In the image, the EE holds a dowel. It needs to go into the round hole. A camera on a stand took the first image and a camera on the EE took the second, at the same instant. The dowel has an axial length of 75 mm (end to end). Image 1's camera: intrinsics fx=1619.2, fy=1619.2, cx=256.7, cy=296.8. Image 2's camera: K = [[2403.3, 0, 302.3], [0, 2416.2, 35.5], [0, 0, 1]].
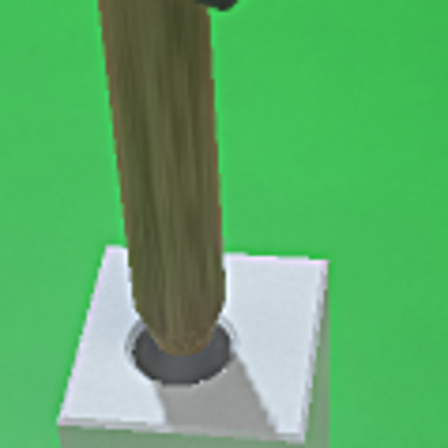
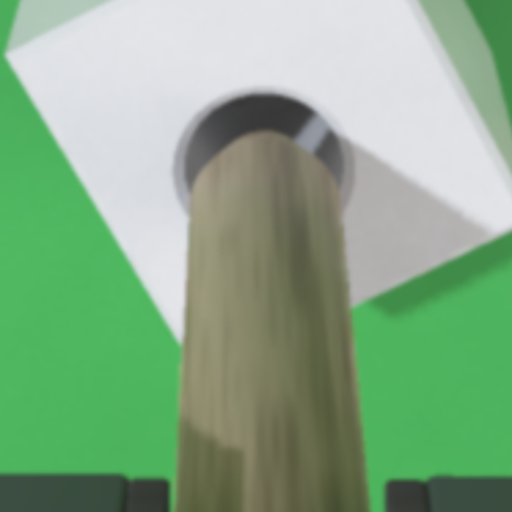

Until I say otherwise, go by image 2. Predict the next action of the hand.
It's lined up and straight, so push it straight in.
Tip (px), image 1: (183, 335)
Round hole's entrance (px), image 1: (181, 344)
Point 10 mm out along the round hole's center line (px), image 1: (176, 288)
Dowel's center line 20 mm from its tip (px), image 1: (172, 218)
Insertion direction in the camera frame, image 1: [0.03, 0.71, 0.70]
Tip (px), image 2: (264, 173)
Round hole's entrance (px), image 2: (264, 171)
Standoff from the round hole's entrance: 1.3 mm
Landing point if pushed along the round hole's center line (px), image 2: (264, 167)
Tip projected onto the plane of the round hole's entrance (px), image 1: (183, 342)
